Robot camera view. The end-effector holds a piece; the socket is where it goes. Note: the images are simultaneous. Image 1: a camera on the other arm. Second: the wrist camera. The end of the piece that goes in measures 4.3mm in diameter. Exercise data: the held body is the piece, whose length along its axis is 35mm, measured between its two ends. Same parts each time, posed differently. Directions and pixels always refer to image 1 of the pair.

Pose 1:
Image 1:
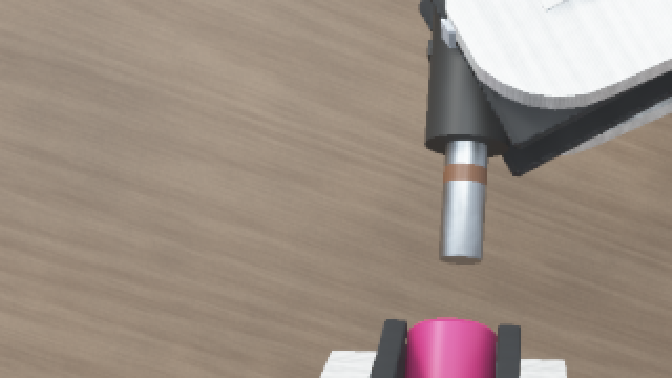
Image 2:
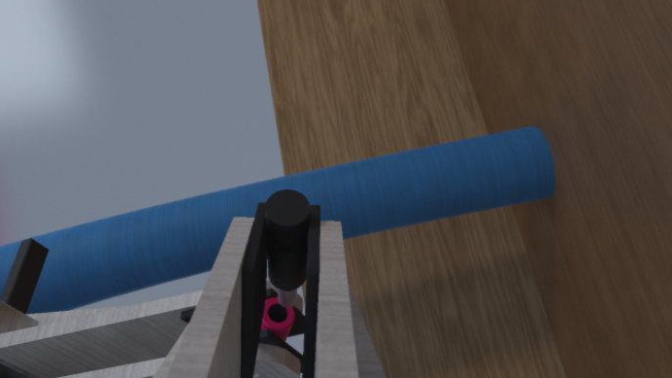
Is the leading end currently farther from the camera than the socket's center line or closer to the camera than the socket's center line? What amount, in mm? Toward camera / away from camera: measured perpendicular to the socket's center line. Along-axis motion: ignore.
1.0 mm farther
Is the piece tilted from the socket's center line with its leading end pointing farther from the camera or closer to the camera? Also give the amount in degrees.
10 degrees farther
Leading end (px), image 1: (460, 260)

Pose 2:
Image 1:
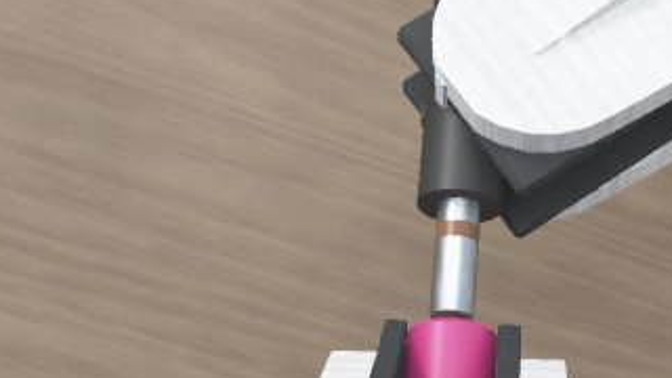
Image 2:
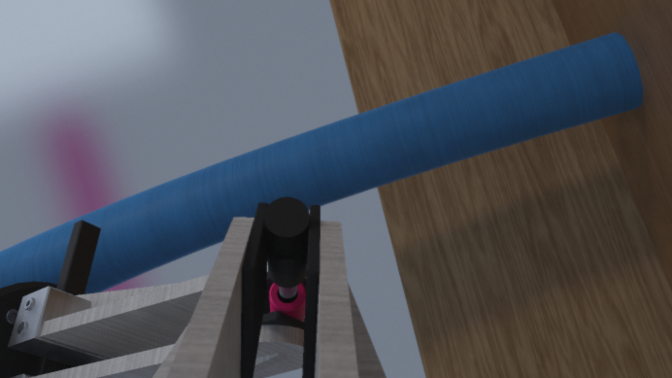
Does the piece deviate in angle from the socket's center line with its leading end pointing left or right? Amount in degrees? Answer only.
1 degree left
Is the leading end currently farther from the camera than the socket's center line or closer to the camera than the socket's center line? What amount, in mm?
0.1 mm farther
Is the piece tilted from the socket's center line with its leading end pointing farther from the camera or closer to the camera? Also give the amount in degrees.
0 degrees
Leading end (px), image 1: (451, 317)

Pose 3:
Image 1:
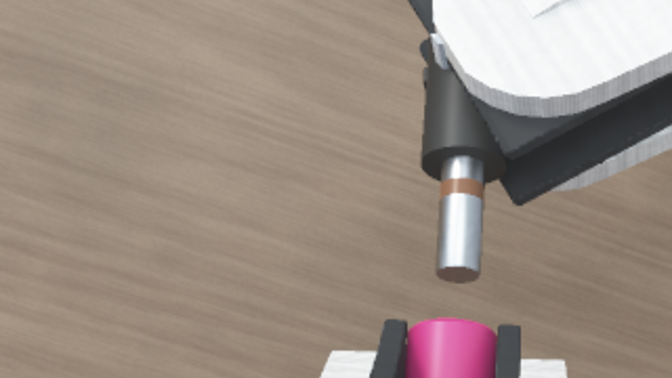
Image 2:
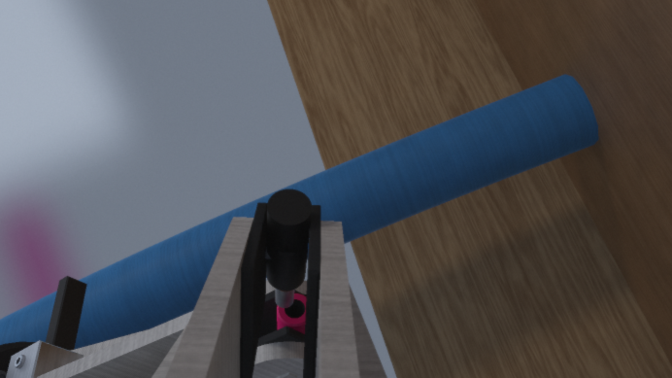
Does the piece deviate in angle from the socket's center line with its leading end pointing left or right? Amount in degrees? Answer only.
0 degrees
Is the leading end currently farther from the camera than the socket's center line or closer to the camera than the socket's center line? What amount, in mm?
2.4 mm closer
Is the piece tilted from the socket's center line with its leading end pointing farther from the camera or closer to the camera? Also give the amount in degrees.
2 degrees closer
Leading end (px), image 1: (457, 274)
